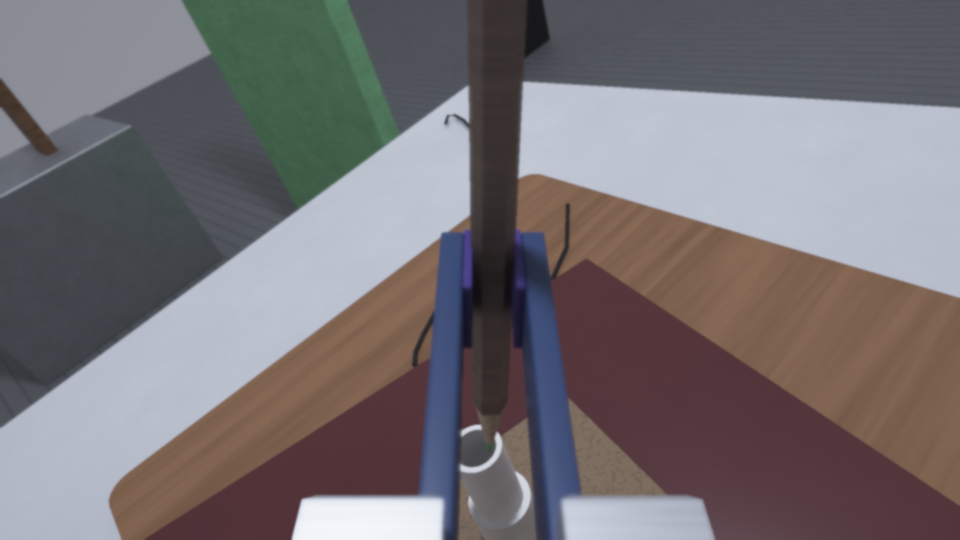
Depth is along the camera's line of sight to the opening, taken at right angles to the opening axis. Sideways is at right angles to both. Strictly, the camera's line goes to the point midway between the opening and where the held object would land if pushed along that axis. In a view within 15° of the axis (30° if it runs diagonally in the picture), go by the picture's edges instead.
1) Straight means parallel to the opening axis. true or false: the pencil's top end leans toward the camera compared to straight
true
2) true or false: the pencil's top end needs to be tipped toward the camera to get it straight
false
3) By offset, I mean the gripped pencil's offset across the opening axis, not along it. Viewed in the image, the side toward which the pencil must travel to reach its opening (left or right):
Left
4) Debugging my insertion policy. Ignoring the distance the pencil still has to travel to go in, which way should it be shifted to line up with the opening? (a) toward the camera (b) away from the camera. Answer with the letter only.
b
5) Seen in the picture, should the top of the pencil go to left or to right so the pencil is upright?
left
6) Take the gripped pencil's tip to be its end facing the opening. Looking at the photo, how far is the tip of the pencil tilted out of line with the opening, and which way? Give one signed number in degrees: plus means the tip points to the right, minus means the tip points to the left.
-14.1°
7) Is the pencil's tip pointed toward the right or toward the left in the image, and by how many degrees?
Toward the left, 14.1°
